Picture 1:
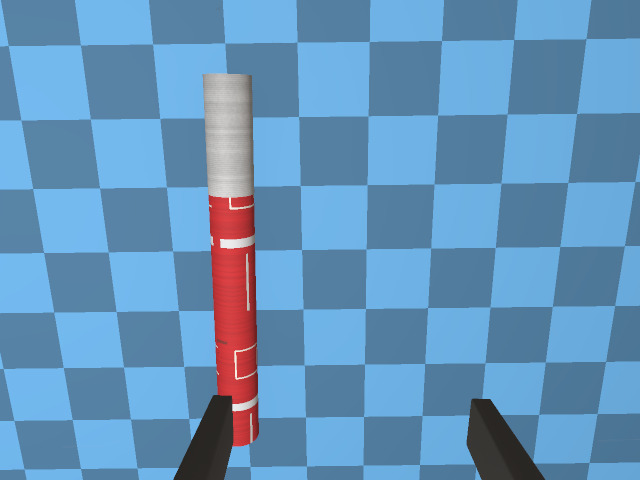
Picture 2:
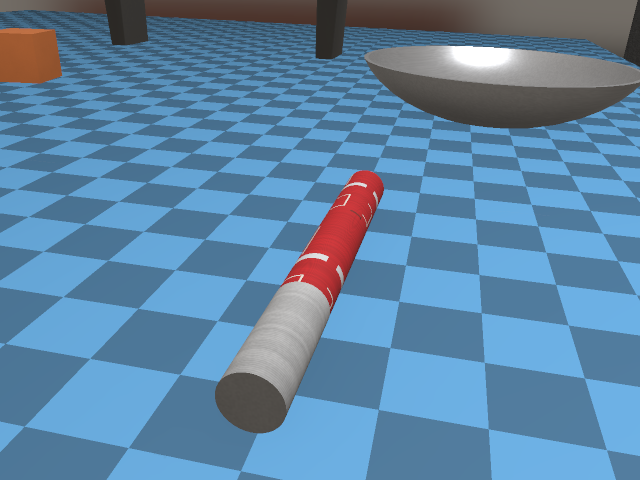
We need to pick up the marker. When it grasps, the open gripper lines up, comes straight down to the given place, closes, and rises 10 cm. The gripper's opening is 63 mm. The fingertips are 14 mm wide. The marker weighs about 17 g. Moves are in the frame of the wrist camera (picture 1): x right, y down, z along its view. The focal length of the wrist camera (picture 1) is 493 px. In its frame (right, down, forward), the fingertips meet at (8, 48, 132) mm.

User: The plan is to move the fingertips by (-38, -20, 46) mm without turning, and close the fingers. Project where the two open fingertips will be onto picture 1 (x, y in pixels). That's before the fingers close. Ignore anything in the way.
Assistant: (150, 315) and (325, 318)

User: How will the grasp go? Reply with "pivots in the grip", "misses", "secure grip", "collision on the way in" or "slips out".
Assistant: misses
